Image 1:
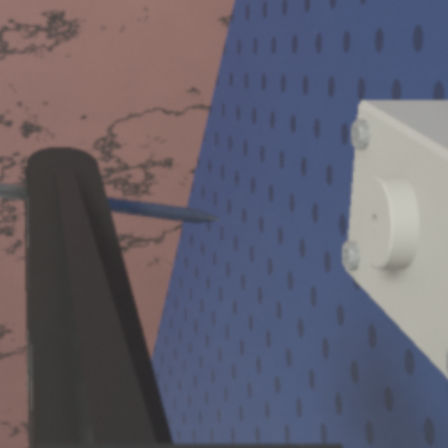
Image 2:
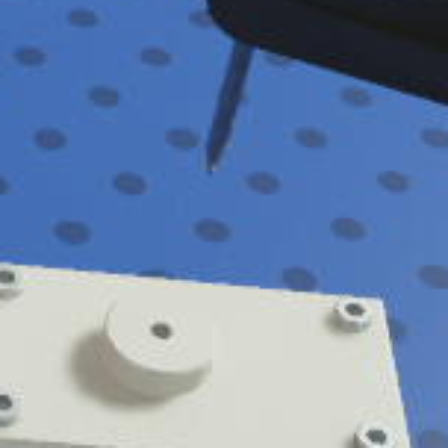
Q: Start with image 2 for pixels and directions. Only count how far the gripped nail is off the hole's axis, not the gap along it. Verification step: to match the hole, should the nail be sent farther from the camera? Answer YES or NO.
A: NO

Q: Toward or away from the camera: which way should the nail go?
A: Toward the camera

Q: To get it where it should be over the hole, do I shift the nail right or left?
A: left

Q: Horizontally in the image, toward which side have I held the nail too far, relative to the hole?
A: The right.

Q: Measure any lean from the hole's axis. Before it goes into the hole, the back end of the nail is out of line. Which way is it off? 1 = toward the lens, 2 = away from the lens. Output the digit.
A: 2

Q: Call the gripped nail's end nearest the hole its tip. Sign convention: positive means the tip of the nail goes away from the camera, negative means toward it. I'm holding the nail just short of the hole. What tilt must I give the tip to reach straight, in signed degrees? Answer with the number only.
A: 8.9
